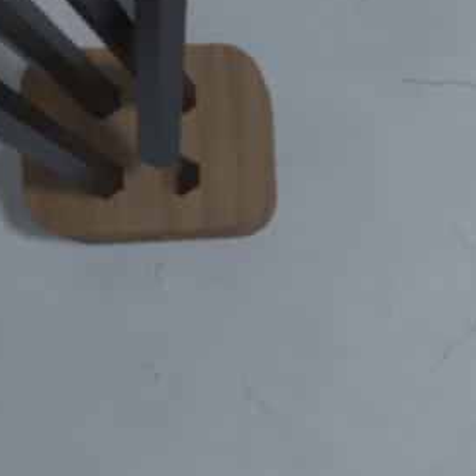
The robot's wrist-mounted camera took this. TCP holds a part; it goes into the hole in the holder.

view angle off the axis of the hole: 19 deg
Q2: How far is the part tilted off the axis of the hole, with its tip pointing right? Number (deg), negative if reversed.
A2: -14
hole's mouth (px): [181, 175]
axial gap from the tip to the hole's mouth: 16.5 mm
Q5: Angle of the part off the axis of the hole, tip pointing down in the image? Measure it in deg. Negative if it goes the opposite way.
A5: 26
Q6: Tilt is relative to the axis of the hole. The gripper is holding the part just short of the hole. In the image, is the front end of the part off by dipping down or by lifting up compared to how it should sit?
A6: down
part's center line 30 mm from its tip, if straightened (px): [98, 99]
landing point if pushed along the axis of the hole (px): [182, 175]
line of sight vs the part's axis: 40 deg
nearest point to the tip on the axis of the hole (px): [157, 154]
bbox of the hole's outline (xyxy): [161, 155, 200, 195]
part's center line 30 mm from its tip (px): [160, 20]
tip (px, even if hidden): [158, 153]
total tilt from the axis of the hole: 30 deg
